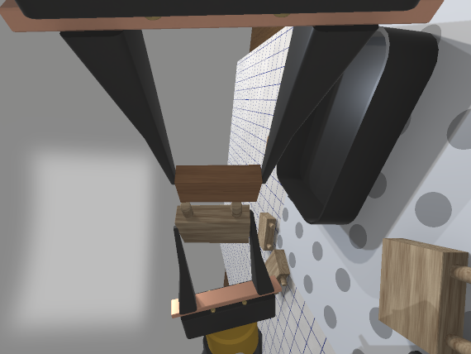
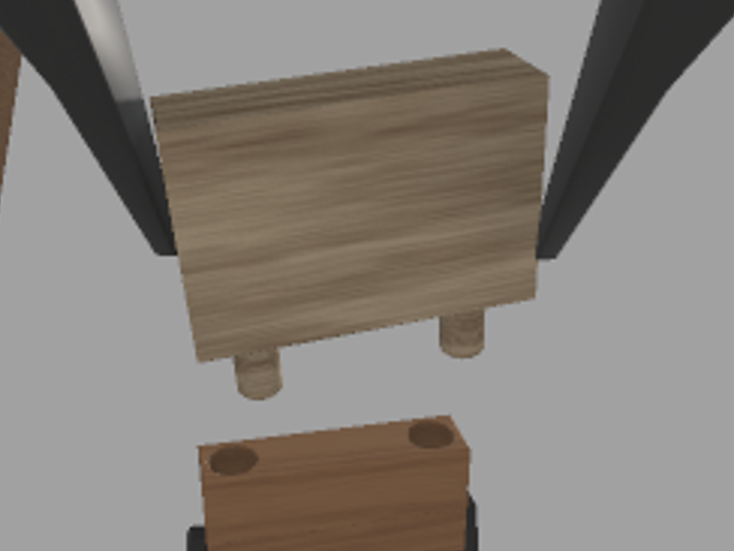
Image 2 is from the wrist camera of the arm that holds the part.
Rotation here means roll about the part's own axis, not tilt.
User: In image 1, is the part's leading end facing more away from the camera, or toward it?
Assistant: Toward

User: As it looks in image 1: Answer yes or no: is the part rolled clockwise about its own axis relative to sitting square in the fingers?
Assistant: Yes
